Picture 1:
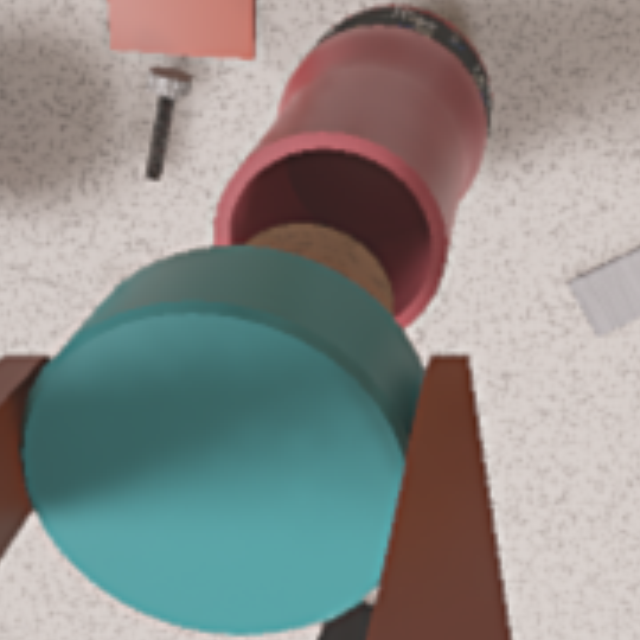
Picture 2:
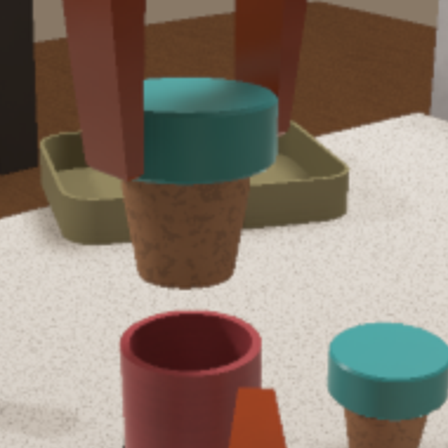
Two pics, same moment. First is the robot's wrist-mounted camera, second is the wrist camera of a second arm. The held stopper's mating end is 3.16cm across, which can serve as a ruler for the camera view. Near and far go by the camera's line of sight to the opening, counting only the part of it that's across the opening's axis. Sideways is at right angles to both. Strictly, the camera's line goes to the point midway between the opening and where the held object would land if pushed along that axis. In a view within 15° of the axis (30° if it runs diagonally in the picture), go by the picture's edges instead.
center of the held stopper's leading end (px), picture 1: x=308, y=302
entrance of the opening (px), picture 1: x=330, y=245
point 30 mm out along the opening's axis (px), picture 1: x=294, y=324
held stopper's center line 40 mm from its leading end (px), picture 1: x=231, y=456
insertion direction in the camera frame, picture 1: [-0.03, -0.37, 0.93]
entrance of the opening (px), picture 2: x=190, y=341
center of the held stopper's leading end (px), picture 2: x=186, y=271
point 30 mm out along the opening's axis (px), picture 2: x=189, y=233
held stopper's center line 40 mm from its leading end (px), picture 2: x=186, y=116
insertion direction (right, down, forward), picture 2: [-0.05, 0.90, 0.42]
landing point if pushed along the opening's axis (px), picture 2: x=187, y=339
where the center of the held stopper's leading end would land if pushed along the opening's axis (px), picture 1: x=330, y=253

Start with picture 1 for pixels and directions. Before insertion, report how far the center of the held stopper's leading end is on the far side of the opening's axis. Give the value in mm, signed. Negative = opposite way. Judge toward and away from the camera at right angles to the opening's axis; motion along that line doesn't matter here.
+1

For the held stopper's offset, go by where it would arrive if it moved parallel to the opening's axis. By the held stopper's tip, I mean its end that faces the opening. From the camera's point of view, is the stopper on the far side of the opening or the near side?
The far side

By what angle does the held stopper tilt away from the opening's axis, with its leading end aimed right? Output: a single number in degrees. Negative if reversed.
+1

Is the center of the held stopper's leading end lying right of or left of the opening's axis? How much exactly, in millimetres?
right, 1 mm

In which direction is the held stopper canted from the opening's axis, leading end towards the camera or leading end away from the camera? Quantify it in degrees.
towards, 3 deg
